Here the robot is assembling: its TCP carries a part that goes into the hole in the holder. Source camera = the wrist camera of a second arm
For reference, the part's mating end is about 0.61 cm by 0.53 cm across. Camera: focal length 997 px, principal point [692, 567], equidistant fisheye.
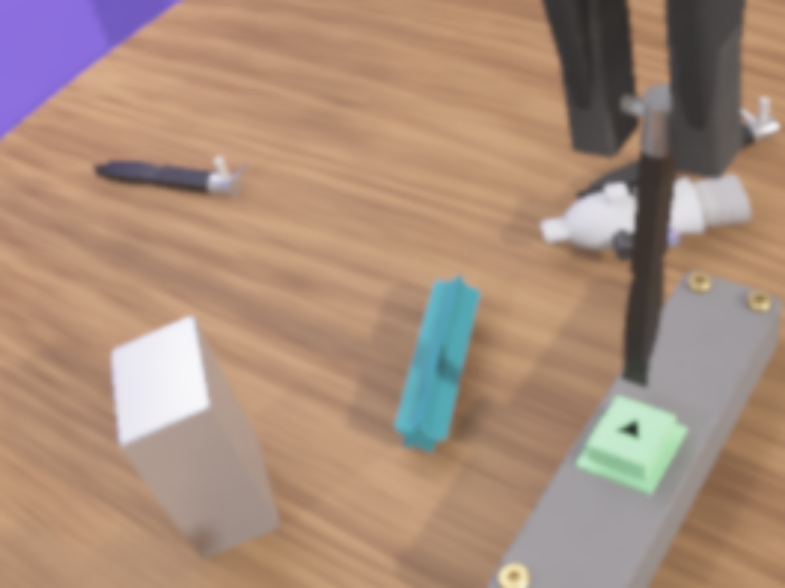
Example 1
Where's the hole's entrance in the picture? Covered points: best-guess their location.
[630, 429]

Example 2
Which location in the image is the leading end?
[637, 379]

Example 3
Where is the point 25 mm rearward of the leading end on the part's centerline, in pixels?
[644, 300]

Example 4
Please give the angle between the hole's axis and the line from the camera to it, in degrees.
38

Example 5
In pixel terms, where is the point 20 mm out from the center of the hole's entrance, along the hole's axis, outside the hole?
[627, 371]

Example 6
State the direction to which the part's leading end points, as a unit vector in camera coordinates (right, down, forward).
[-0.10, 0.47, 0.87]

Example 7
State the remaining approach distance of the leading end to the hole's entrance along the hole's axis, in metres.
0.013 m

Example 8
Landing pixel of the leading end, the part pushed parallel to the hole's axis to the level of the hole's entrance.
[639, 415]

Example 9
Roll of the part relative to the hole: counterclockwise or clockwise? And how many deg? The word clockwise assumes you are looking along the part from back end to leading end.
Unclear from this view: probably between 10° clockwise and 23° counterclockwise. A closer look or another angle would help.

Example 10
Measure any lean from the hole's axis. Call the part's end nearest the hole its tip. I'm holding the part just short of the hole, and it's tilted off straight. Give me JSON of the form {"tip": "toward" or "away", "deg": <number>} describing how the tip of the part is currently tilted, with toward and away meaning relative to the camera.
{"tip": "away", "deg": 2}

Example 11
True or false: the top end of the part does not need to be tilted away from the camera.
False

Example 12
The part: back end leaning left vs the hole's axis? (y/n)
no

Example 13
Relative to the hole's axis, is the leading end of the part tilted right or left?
left

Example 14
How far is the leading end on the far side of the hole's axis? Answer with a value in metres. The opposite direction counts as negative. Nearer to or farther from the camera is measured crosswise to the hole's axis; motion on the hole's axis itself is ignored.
0.004

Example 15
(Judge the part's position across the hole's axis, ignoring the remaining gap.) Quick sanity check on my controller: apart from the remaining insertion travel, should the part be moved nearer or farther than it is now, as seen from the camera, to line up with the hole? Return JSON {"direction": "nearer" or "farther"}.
{"direction": "nearer"}
